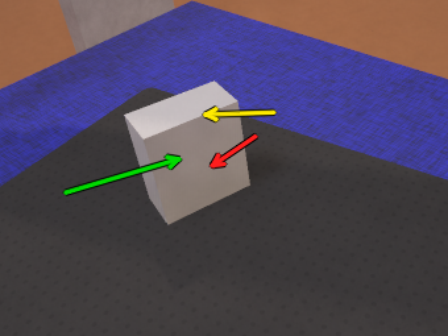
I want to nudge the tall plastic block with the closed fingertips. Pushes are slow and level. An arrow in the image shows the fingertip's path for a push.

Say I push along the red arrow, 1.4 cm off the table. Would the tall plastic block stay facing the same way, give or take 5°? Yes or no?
Yes

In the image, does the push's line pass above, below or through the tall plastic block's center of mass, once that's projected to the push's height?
Through it

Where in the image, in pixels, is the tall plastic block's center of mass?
[191, 152]

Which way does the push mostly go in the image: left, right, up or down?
left
